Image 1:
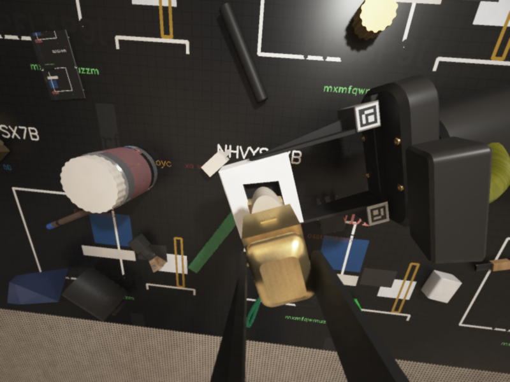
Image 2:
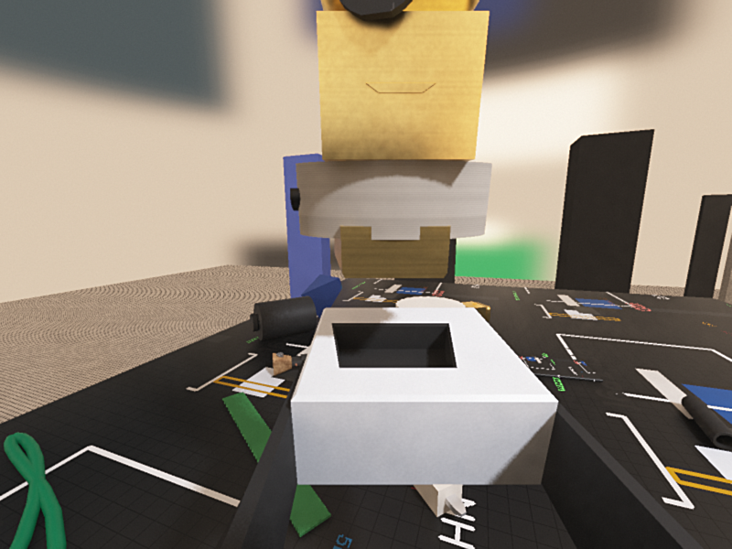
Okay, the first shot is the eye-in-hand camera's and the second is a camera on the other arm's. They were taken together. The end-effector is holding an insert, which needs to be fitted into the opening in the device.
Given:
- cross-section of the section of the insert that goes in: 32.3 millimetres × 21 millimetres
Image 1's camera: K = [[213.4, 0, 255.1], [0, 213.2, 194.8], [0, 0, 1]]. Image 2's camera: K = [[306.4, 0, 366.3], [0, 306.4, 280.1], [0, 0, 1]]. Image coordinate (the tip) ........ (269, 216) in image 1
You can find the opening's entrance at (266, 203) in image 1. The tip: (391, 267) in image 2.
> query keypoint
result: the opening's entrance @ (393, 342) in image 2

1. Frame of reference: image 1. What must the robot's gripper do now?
It's lined up and straight, so slide it straight in.

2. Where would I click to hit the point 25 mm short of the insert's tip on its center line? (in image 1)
(273, 234)

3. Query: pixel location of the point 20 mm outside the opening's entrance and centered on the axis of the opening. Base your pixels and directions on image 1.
(268, 213)

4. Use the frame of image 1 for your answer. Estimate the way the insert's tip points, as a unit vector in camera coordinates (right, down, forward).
[-0.03, -0.30, 0.95]

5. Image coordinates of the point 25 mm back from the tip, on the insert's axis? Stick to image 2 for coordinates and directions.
(393, 168)

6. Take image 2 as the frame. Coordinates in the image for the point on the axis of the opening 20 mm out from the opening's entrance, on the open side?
(395, 276)

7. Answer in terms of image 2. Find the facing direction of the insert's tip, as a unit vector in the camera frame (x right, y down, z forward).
[0.00, 0.96, 0.29]

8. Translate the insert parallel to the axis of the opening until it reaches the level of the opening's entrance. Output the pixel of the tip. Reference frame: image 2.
(389, 342)

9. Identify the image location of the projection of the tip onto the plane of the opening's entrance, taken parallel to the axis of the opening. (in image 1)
(266, 204)
